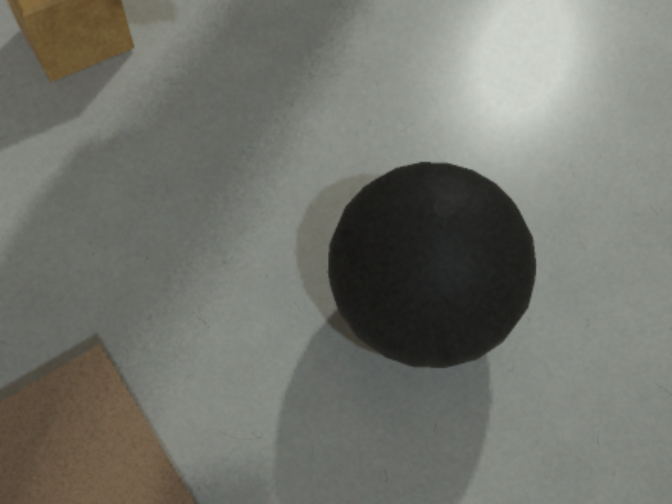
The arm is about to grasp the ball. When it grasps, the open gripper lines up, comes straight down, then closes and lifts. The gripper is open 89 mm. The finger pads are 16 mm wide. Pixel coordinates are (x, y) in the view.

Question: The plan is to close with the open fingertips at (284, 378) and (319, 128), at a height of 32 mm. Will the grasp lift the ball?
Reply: No
